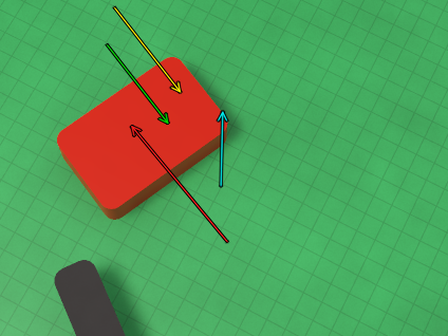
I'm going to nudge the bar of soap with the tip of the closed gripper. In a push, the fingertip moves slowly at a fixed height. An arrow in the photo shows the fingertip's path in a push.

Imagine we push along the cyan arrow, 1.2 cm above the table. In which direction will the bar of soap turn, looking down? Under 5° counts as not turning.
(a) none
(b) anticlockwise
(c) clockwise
b
